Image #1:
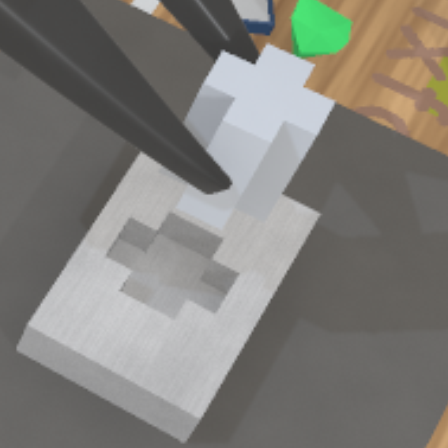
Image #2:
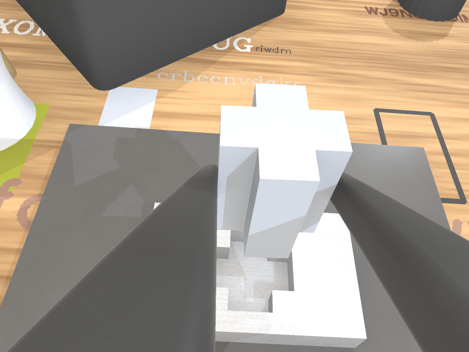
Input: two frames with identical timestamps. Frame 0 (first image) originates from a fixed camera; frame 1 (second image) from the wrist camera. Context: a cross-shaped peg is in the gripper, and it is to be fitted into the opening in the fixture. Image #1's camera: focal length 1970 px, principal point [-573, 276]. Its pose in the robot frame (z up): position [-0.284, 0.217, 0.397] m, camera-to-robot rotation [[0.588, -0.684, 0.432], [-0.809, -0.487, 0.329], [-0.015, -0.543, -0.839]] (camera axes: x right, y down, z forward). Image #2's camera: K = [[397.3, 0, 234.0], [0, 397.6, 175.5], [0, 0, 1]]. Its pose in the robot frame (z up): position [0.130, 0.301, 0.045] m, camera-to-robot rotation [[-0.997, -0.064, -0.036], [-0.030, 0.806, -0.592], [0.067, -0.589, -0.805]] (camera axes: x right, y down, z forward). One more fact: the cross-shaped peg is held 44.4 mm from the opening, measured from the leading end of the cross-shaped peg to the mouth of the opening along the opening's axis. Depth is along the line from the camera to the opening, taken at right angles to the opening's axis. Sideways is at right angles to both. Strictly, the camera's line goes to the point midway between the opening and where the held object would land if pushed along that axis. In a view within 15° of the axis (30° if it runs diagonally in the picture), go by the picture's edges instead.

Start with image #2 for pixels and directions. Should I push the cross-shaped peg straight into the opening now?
Yes. It's lined up and straight, so push it straight in.
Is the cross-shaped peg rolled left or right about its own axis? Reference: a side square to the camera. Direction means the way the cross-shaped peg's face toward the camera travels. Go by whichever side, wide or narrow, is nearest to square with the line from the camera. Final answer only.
Right
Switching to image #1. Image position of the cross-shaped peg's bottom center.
[220, 181]
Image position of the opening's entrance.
[172, 264]
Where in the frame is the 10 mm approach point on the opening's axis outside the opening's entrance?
[182, 246]
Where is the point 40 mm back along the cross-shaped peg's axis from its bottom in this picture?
[267, 94]
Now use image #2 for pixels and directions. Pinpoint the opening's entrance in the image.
[250, 268]
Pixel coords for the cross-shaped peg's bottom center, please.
[263, 212]
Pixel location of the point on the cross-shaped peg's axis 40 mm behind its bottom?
[284, 130]
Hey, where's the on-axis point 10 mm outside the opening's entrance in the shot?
[252, 258]
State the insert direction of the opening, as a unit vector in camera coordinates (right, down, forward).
[-0.07, 0.59, 0.81]
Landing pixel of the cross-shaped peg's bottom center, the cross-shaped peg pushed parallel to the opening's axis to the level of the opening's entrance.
[250, 267]
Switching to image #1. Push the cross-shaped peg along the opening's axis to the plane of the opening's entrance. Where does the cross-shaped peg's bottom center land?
[173, 265]
